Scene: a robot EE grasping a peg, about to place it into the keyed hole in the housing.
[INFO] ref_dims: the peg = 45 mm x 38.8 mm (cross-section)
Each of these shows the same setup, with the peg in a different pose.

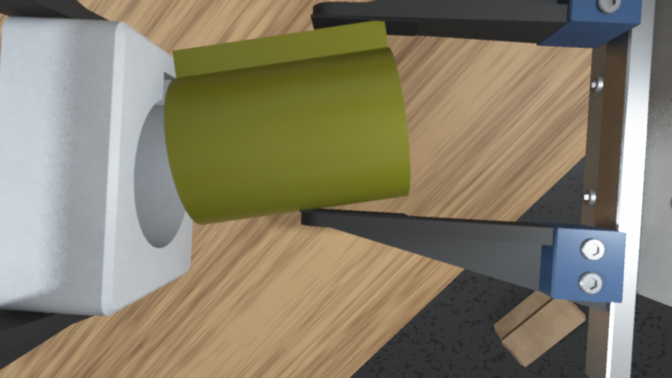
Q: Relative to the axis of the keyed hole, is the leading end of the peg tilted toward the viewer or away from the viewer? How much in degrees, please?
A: 1° toward
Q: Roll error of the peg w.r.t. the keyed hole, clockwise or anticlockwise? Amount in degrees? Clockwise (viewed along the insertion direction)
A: 0°
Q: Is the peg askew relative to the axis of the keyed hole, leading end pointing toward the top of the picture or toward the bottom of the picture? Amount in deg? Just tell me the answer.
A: 11° down
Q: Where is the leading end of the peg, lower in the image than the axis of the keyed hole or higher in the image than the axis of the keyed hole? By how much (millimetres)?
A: 6 mm higher
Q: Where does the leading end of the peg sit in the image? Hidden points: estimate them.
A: (192, 152)
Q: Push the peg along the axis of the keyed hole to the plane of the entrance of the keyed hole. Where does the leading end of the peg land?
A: (165, 150)
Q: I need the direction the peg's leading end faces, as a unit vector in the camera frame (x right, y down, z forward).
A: [-0.99, 0.14, 0.02]

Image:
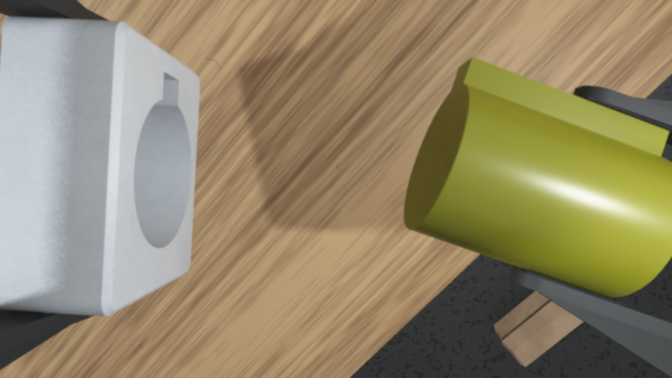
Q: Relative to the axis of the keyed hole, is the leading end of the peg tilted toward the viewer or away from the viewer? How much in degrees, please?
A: 5° toward
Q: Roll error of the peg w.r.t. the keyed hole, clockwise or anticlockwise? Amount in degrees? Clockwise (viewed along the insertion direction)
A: 2° clockwise
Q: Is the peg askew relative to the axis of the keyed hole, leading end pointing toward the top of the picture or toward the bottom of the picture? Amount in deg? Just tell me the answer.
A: 16° up
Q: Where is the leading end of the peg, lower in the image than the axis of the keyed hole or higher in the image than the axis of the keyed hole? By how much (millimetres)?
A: 8 mm higher
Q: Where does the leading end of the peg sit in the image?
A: (433, 156)
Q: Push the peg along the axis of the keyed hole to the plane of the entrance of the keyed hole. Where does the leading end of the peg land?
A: (161, 141)
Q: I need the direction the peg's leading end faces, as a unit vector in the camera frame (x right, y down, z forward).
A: [-0.94, -0.33, -0.08]

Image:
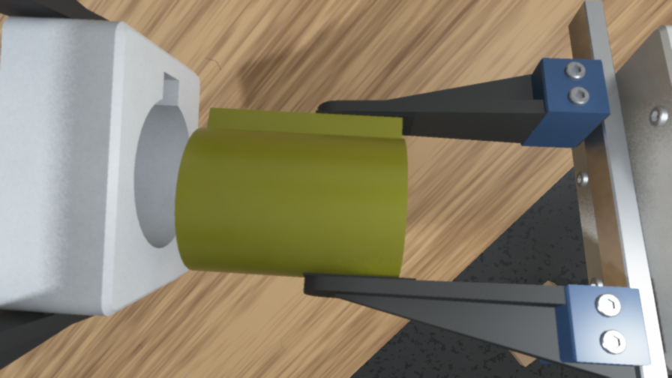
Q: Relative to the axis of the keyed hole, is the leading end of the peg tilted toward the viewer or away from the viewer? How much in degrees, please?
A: 0°
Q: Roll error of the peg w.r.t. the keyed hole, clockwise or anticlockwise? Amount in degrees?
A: 22° clockwise
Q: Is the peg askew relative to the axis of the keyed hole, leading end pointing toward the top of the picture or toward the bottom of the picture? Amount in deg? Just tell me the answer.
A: 0°
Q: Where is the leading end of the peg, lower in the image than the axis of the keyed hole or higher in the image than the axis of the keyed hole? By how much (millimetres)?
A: 6 mm lower
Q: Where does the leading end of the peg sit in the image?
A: (200, 198)
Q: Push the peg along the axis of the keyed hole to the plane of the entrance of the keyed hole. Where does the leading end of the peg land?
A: (169, 196)
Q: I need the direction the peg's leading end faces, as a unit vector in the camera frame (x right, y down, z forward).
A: [-1.00, -0.06, 0.03]

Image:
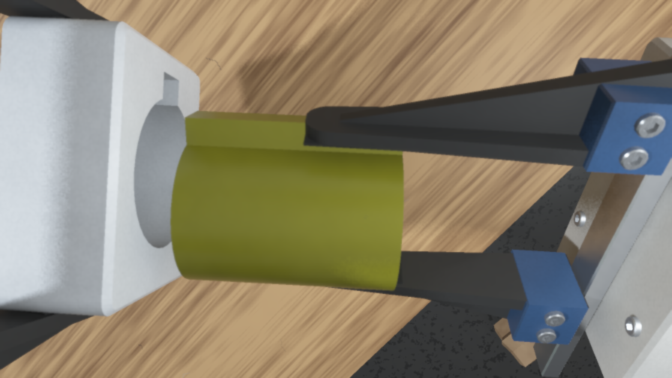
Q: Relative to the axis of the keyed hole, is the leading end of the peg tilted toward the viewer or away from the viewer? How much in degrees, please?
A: 0°
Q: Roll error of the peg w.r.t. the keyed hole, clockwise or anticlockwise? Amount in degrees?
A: 18° anticlockwise
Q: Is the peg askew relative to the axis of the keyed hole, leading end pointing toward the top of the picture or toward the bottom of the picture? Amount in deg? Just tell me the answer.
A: 1° down
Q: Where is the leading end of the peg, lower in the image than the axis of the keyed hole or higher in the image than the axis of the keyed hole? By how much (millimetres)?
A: 9 mm lower
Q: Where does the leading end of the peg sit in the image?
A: (196, 207)
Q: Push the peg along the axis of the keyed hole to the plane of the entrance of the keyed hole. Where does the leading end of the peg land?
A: (168, 205)
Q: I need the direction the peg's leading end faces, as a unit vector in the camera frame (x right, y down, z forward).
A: [-1.00, -0.05, 0.03]

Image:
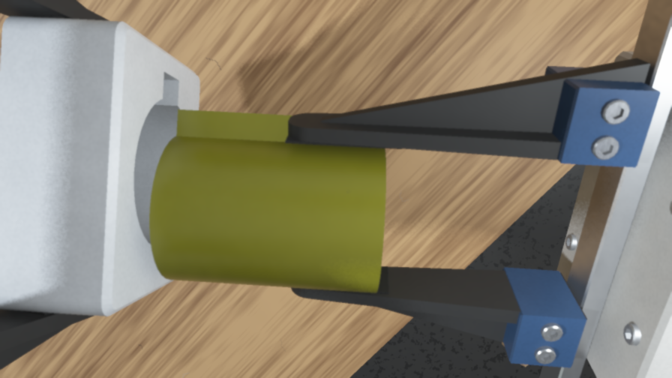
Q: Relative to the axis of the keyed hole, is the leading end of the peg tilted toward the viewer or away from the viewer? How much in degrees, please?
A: 0°
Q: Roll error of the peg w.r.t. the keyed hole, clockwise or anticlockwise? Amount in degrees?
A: 1° clockwise
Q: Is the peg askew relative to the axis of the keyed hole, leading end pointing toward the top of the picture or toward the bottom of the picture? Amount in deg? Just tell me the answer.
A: 0°
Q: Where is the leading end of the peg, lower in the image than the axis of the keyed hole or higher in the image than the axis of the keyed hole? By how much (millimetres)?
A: 9 mm lower
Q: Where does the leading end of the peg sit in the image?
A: (178, 207)
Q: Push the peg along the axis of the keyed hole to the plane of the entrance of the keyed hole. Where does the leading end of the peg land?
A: (166, 206)
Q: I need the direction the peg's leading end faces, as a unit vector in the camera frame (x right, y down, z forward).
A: [-1.00, -0.06, 0.03]

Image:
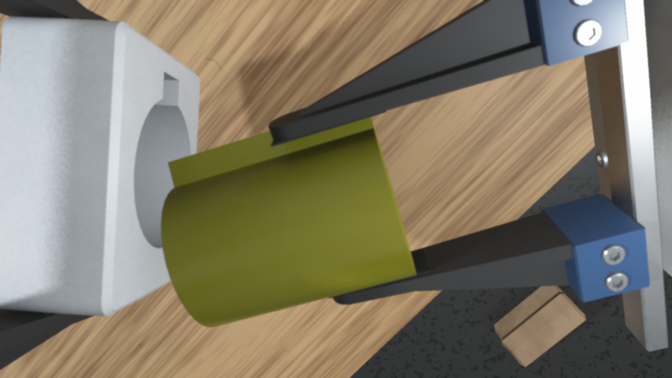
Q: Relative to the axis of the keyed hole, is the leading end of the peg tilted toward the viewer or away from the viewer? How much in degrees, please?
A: 7° away
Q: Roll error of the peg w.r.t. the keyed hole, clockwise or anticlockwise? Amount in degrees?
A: 3° clockwise
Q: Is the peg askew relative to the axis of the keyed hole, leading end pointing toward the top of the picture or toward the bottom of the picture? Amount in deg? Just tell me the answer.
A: 19° down
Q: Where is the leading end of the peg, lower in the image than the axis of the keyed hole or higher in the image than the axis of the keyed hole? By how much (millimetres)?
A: 21 mm lower
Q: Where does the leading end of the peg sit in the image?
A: (200, 254)
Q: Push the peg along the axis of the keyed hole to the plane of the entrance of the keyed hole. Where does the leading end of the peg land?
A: (163, 252)
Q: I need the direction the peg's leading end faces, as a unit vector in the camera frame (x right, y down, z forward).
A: [-0.95, 0.27, 0.12]

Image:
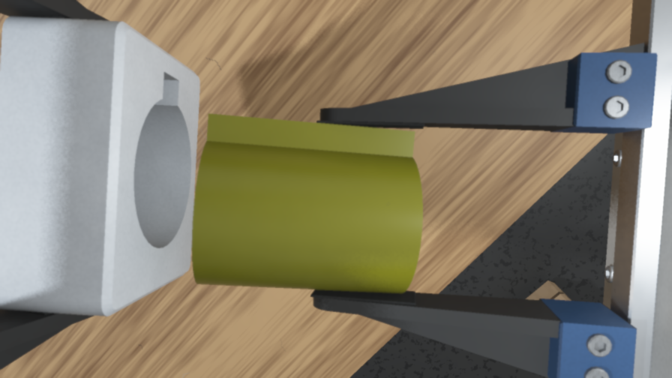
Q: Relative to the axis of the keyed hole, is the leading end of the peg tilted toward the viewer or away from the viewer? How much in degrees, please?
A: 9° toward
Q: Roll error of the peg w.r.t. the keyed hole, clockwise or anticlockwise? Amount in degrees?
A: 3° anticlockwise
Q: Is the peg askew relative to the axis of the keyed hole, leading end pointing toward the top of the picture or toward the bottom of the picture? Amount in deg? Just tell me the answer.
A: 1° up
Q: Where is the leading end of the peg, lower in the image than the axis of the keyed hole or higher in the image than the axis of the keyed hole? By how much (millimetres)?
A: 9 mm lower
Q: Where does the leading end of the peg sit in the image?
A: (205, 210)
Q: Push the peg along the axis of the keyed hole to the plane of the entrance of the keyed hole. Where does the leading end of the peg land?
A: (165, 208)
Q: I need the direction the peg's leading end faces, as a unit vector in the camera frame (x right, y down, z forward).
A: [-0.99, -0.07, -0.12]

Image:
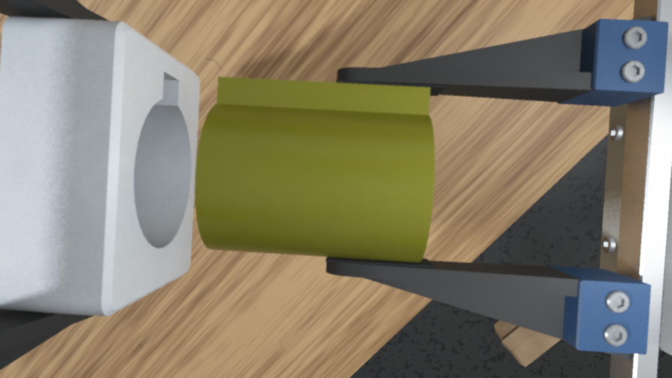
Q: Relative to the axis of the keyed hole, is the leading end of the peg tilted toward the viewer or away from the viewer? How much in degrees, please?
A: 0°
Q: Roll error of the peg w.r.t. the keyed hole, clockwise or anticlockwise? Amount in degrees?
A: 0°
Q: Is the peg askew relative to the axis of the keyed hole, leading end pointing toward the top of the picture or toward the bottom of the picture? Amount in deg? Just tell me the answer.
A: 0°
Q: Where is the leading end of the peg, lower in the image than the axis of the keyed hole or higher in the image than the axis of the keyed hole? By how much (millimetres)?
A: 0 mm
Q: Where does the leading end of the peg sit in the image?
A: (218, 176)
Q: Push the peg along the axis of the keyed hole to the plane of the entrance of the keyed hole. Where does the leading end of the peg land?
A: (166, 173)
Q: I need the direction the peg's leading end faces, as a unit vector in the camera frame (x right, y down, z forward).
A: [-1.00, -0.06, 0.03]
